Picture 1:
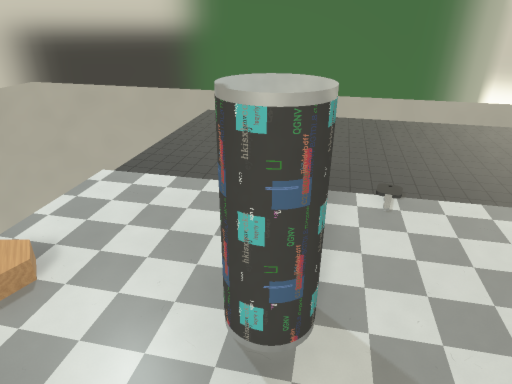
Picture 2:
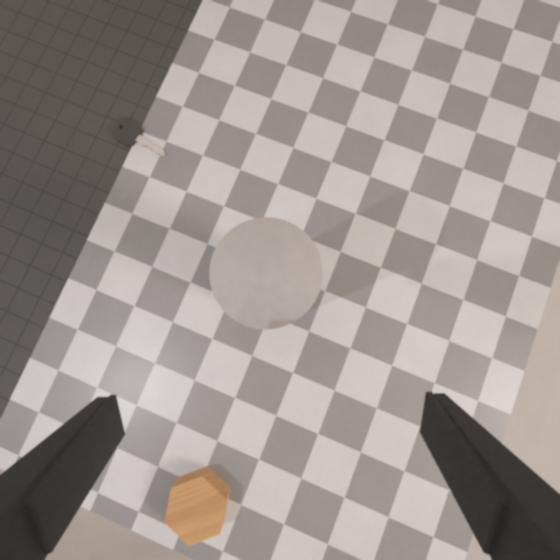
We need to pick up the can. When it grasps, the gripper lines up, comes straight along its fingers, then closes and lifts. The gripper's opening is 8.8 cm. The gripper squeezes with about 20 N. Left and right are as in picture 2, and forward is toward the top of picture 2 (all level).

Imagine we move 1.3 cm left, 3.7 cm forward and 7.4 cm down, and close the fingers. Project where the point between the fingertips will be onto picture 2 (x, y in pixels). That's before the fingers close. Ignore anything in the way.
(254, 299)

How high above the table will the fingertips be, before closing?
10.8 cm

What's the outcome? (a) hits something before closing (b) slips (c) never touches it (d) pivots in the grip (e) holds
e

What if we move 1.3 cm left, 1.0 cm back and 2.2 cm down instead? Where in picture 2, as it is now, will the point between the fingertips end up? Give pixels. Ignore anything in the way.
(238, 421)

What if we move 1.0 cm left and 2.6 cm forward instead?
(237, 324)

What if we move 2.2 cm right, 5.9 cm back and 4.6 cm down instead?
(328, 525)

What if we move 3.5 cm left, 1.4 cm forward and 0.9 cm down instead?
(166, 360)
